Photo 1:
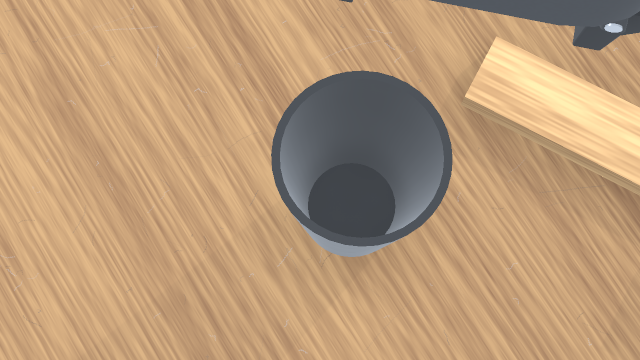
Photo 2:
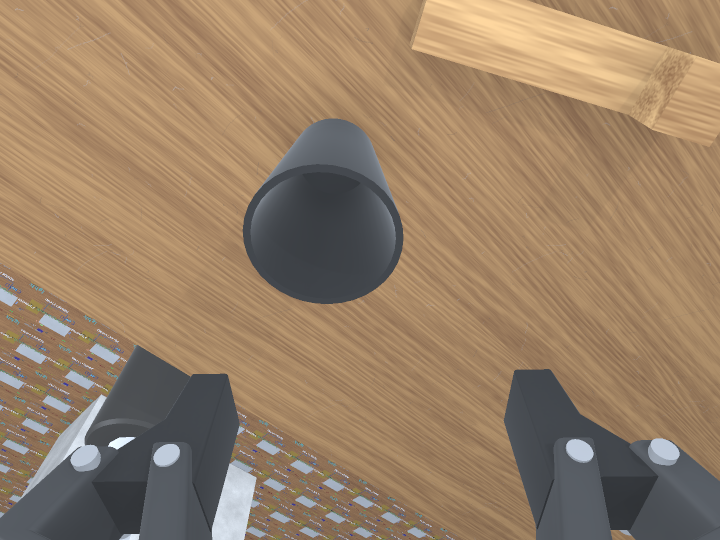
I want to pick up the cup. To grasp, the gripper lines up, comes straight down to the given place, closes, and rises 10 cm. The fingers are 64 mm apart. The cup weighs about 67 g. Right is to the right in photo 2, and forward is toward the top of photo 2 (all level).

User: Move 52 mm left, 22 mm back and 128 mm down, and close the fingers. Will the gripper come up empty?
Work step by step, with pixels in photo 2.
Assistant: Open fingertips: (190, 224) and (323, 222)
Their height above the table: 89 mm
Way in: clear.
The fingers overlap it by 14 mm from their tips.
Width at the pads: 6 mm
Once gripped, the pads press on it about 5° from head-on.
Weight: about 67 g
Center of mass: (329, 191), 33 mm horizontally from the middle of where it's gripped
The pads can hold that.
Answer: No

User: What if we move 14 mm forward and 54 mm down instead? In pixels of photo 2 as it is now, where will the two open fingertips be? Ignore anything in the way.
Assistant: (265, 235) and (472, 231)

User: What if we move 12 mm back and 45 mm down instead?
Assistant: (269, 318) and (467, 314)

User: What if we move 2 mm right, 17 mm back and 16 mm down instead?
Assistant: (264, 398) and (492, 395)
